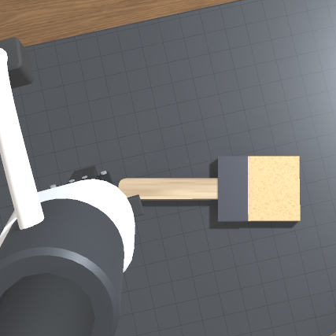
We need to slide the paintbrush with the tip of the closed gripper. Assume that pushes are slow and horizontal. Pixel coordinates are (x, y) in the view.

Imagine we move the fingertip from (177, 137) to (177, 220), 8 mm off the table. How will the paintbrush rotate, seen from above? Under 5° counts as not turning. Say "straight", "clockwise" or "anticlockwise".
anticlockwise

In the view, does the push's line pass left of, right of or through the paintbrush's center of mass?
Left of it

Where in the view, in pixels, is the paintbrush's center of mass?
(228, 189)

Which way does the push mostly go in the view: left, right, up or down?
down
